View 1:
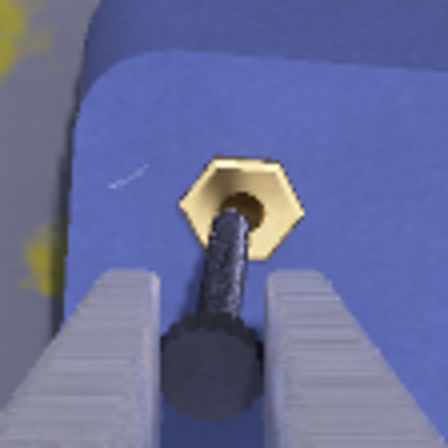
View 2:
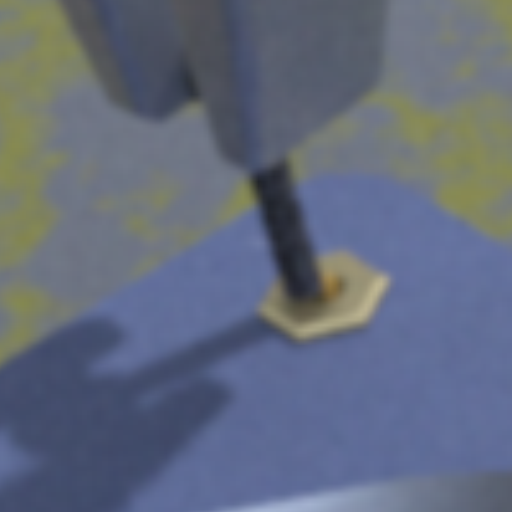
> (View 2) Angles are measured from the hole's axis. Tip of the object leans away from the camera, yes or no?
No

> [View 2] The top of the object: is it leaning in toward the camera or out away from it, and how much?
Out away from the camera, 3.1 degrees

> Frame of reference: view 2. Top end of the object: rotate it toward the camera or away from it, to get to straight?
Toward

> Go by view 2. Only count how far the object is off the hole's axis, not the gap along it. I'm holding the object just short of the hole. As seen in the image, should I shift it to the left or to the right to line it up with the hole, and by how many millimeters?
To the right, 1.2 mm

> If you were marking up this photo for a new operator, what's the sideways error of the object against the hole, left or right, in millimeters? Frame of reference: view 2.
Left, 1.2 mm

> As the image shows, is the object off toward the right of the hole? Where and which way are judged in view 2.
No

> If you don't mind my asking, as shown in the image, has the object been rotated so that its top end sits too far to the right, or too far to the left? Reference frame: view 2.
Its top end sits 3.4° too far to the left.

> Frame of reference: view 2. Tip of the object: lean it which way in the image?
Left
